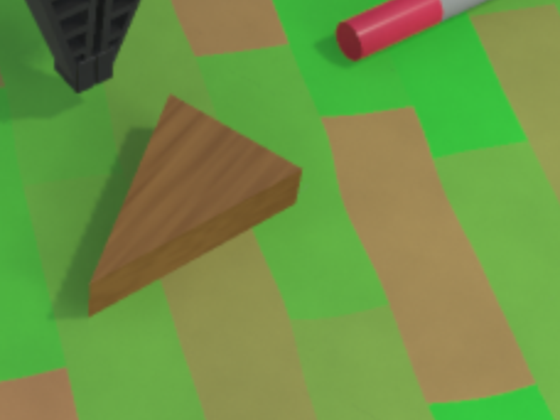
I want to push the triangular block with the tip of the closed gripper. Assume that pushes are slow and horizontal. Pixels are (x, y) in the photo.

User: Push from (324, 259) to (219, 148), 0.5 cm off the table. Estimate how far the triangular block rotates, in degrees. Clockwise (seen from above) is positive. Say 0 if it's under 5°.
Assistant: -49
